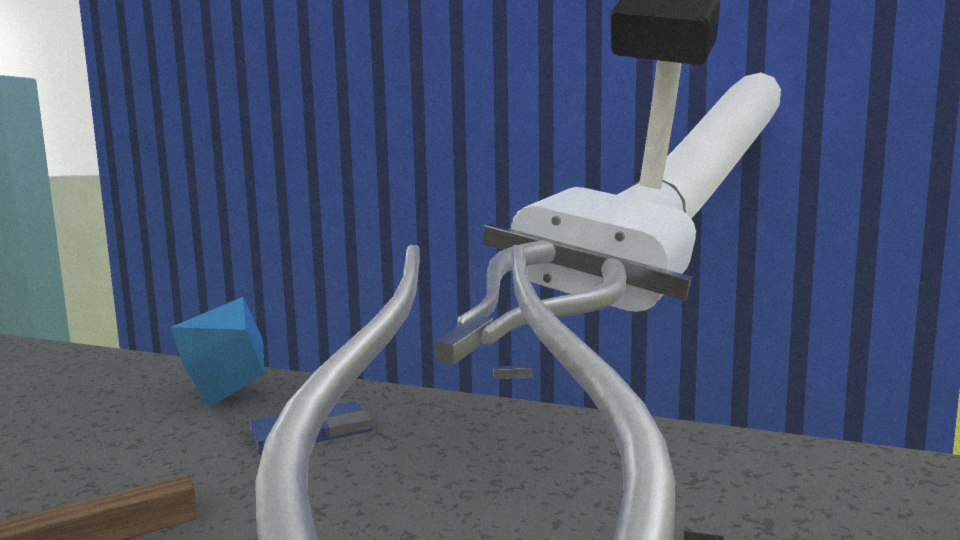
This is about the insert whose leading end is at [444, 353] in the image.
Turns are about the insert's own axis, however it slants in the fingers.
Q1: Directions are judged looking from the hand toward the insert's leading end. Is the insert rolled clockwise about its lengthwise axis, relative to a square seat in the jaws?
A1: Yes
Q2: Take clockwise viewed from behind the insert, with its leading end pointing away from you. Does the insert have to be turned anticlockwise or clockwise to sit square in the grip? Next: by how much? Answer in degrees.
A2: Anticlockwise, 7 degrees
